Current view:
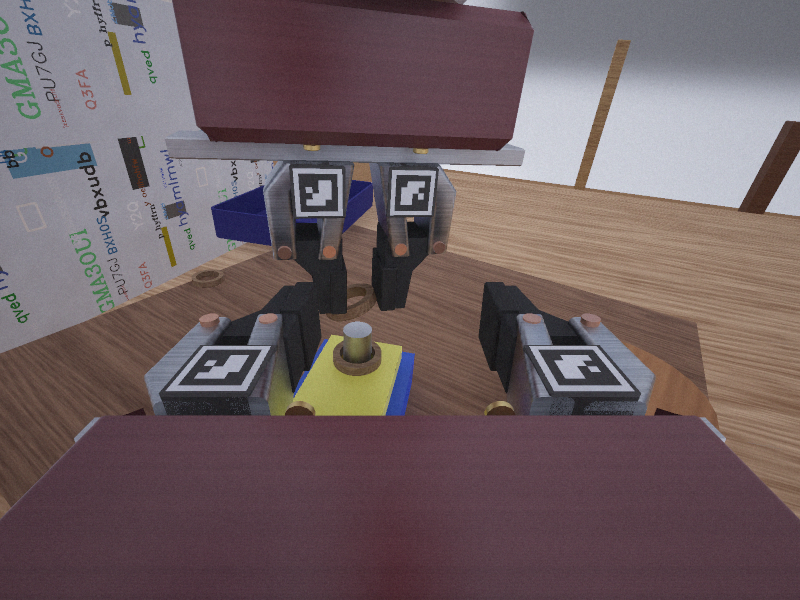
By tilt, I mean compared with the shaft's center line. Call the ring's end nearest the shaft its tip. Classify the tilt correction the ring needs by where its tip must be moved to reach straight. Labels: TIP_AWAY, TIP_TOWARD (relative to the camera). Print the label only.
TIP_AWAY
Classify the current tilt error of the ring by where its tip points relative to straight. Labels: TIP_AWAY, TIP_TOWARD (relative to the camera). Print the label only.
TIP_TOWARD
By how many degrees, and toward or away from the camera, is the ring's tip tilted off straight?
3 degrees, toward the camera.
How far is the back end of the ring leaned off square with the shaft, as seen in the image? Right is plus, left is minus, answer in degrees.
-19°
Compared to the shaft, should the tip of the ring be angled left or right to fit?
Left.
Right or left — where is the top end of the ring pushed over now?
It is pushed over to the left.
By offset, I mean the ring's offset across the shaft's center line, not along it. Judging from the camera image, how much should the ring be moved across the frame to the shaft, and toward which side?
3 mm toward the right
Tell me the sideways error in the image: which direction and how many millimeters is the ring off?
Left, 3 mm
